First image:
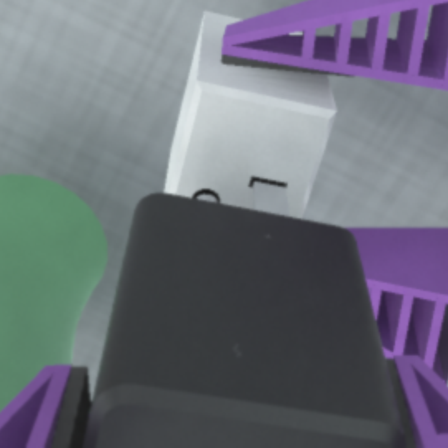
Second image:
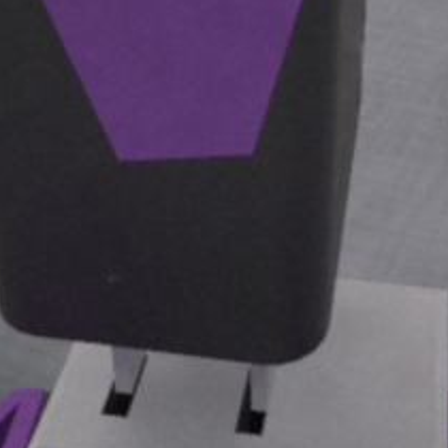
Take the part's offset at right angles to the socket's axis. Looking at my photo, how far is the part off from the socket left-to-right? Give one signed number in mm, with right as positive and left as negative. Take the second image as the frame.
+1 mm

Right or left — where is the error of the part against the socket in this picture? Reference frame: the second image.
Right
